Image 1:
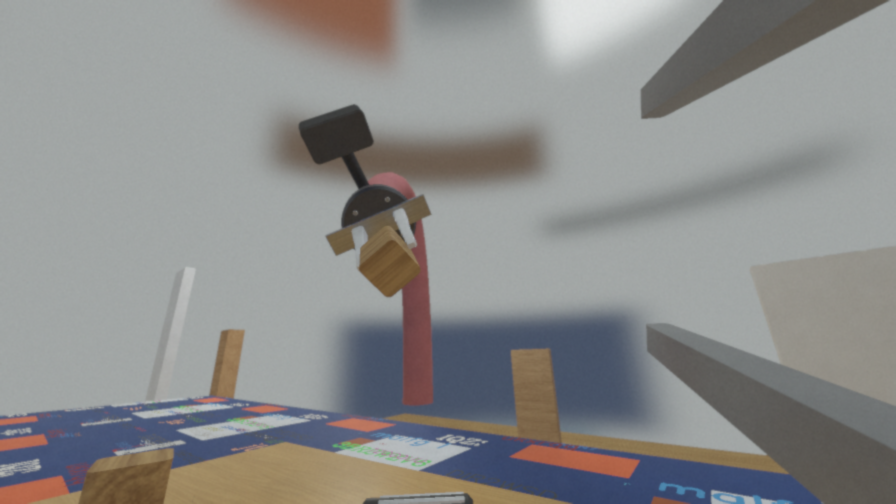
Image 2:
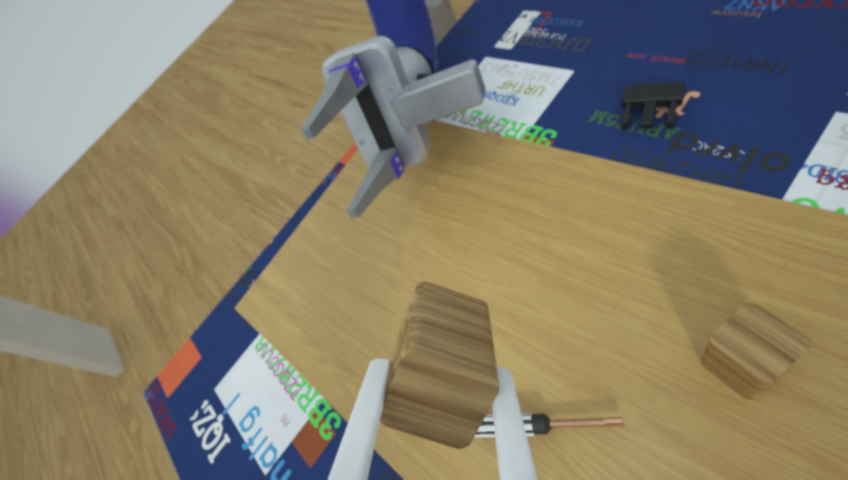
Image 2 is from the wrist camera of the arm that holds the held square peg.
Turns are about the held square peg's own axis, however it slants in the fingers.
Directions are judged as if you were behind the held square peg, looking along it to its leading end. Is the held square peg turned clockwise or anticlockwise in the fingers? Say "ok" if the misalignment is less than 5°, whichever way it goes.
clockwise

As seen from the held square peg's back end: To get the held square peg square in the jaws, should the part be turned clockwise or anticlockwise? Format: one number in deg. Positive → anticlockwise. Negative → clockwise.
+17

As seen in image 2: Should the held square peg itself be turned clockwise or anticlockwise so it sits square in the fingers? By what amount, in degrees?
anticlockwise, 17°

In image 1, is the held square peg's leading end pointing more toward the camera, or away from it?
toward
